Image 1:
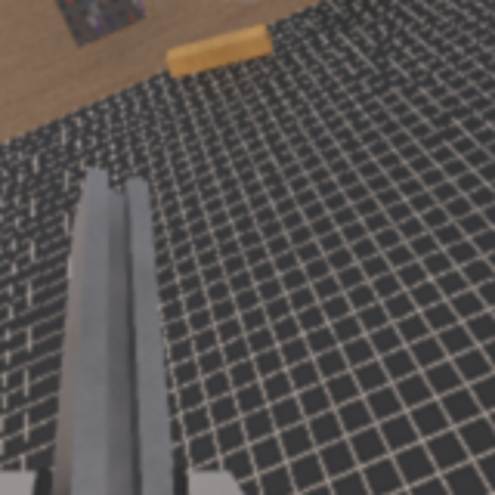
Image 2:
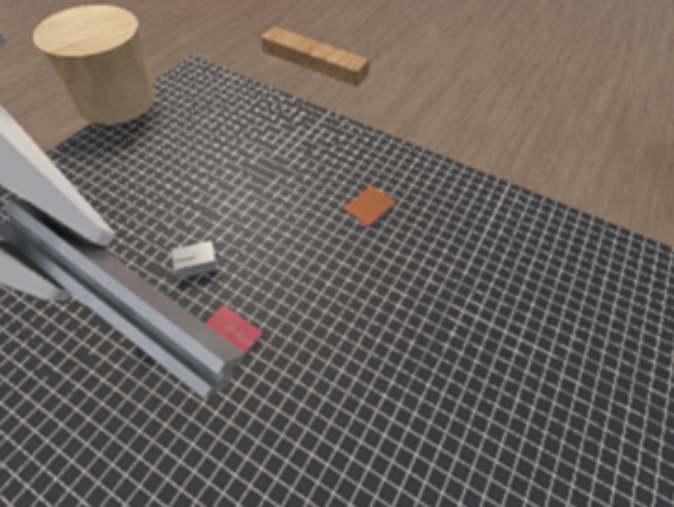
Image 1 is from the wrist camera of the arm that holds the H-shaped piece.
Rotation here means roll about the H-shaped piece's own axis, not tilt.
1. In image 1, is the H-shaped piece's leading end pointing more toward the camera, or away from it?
Away
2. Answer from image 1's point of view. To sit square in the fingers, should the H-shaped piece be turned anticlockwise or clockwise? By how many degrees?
14.9 degrees anticlockwise
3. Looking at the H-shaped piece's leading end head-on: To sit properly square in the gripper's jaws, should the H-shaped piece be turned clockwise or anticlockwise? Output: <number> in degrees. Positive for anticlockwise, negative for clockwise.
-14.9
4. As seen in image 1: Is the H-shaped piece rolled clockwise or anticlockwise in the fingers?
Clockwise
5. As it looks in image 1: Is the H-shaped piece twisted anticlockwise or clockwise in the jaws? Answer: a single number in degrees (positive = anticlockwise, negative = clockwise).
-14.9
